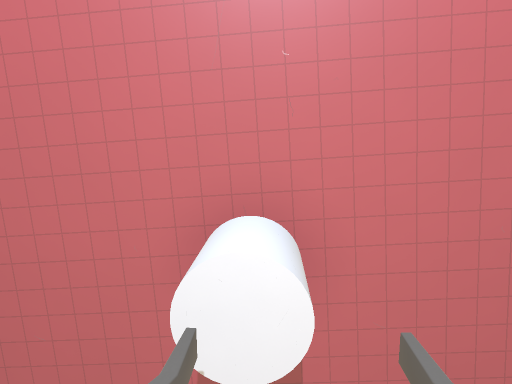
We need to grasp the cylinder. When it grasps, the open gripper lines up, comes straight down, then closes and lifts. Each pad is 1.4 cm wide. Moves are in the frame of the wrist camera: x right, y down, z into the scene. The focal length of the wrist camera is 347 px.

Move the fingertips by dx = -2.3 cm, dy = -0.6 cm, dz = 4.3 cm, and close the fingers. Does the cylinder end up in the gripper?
Yes.
